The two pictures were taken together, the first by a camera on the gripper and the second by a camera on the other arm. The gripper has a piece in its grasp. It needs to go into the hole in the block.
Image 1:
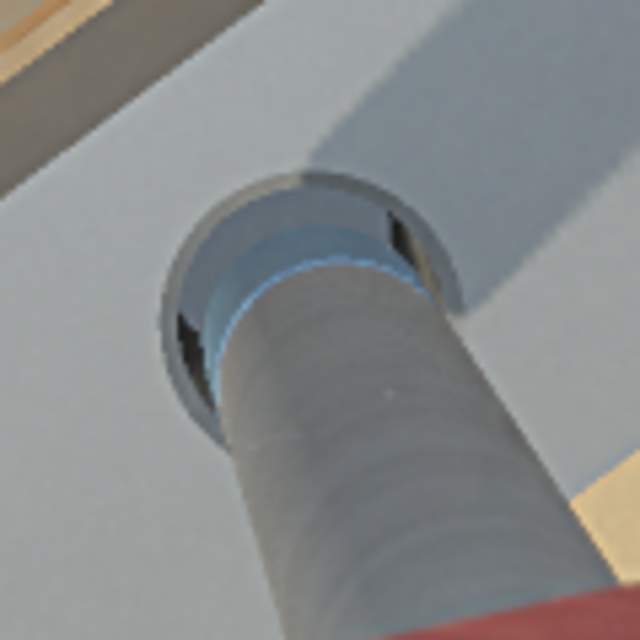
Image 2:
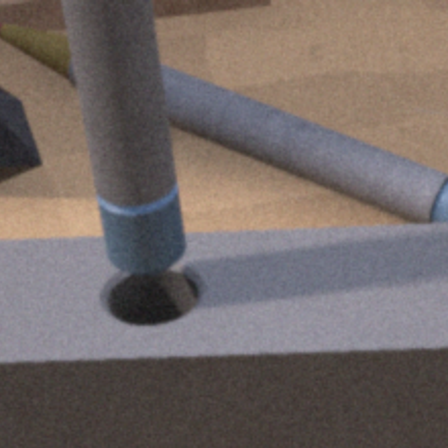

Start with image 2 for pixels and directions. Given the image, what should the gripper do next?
It's lined up and straight, so guide it straight in.
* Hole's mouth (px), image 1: x=312, y=325
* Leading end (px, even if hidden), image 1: x=318, y=338
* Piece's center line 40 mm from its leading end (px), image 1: x=441, y=602
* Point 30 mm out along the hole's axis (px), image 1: x=392, y=495
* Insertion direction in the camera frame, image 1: [0.02, 0.01, 1.00]
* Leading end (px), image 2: x=147, y=256
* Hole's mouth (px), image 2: x=152, y=292
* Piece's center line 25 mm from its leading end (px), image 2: x=116, y=60
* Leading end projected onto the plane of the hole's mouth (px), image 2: x=153, y=290
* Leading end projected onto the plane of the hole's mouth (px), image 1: x=308, y=316

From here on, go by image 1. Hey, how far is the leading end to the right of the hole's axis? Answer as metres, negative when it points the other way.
-0.0002

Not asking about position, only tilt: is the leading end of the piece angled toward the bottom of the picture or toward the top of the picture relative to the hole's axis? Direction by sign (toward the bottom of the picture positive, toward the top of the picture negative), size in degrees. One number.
0
